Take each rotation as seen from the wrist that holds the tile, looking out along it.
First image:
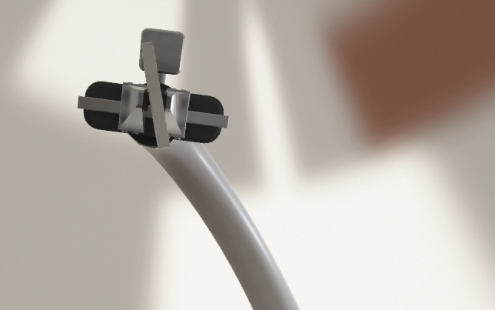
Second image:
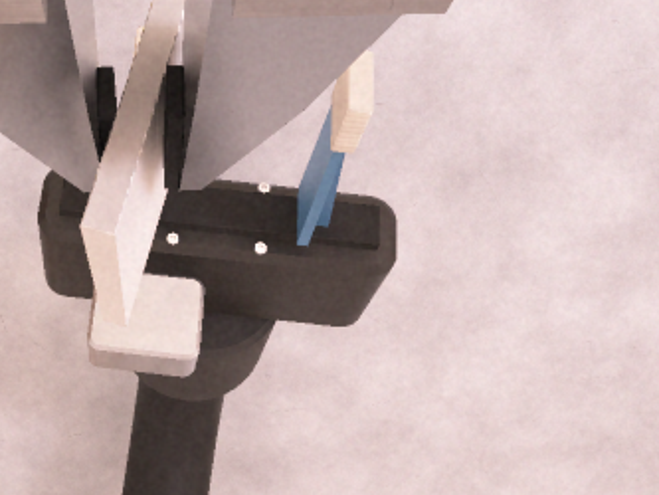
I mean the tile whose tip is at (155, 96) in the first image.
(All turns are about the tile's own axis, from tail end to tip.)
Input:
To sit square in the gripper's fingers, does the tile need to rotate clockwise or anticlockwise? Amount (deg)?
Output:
17.3° anticlockwise
